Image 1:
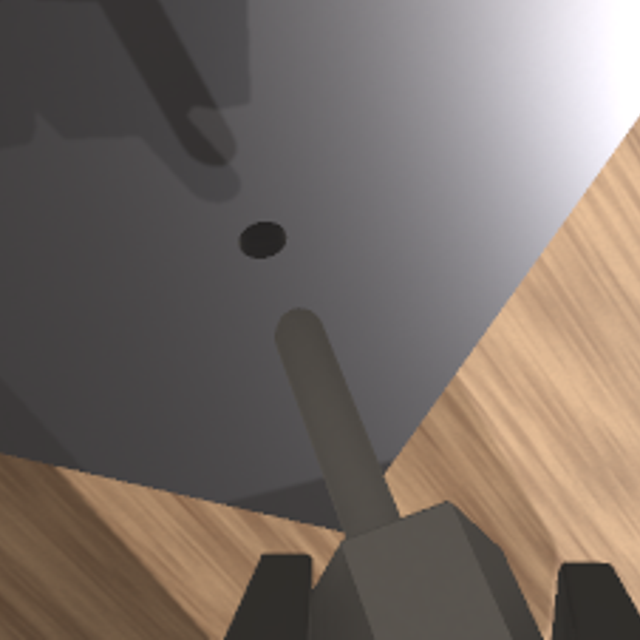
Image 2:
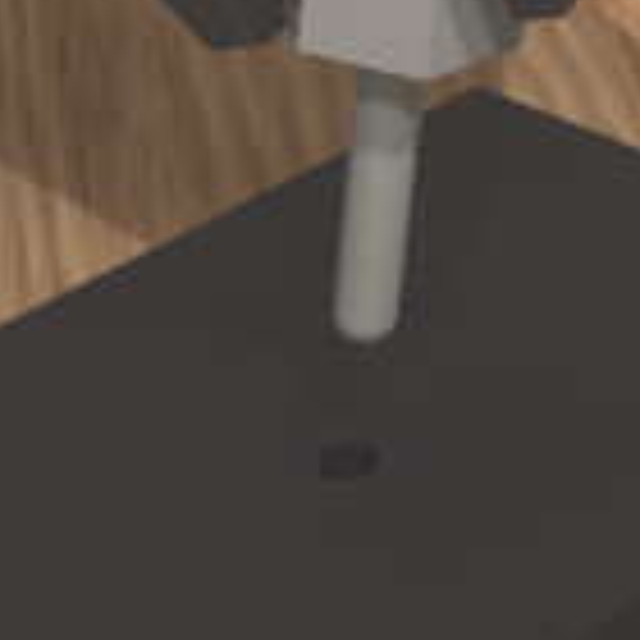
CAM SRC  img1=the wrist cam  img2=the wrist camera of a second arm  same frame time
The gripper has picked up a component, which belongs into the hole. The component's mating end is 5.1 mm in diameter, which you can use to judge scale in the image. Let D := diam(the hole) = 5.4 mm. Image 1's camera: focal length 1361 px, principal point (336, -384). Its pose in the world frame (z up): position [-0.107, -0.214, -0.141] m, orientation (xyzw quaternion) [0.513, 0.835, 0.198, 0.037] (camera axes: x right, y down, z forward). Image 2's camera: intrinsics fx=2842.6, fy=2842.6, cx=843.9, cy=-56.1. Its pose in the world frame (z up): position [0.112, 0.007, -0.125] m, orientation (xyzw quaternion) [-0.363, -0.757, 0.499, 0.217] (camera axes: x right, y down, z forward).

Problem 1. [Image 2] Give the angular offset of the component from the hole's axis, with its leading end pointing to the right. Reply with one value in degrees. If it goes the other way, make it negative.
-11
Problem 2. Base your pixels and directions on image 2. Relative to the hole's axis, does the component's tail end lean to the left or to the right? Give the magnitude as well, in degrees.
11° right
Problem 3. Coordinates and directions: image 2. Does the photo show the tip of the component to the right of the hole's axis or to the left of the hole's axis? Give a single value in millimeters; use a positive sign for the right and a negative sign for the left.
2.3
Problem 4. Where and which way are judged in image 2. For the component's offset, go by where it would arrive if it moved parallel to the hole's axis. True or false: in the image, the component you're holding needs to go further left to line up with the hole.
True
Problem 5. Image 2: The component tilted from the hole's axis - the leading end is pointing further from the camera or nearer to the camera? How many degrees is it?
4° further
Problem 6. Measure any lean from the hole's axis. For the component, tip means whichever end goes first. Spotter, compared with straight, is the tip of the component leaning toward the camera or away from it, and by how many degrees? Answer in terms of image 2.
Away from the camera, 4°
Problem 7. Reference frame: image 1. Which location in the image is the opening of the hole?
(262, 240)
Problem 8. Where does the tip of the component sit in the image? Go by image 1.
(292, 316)
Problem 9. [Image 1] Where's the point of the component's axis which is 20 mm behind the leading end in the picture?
(360, 494)
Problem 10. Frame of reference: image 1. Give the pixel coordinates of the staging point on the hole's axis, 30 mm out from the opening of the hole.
(292, 504)
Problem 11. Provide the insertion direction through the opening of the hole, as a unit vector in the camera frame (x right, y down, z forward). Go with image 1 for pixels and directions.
[-0.14, -0.37, 0.92]
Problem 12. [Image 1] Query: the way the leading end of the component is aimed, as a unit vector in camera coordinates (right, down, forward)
[-0.33, -0.34, 0.88]
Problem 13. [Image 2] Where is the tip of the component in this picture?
(362, 337)
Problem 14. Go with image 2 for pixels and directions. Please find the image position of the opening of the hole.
(348, 461)
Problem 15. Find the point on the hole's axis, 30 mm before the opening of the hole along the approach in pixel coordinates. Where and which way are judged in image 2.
(306, 130)
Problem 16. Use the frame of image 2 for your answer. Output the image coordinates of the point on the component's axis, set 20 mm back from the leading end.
(386, 118)
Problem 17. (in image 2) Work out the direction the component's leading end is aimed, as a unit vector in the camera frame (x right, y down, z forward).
[-0.16, 0.89, 0.43]
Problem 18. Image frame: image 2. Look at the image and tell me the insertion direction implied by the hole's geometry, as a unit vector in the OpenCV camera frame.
[0.03, 0.91, 0.41]
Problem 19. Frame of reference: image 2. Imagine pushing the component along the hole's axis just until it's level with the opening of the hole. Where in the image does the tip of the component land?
(376, 455)
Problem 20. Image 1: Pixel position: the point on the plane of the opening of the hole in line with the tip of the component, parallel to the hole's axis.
(281, 230)
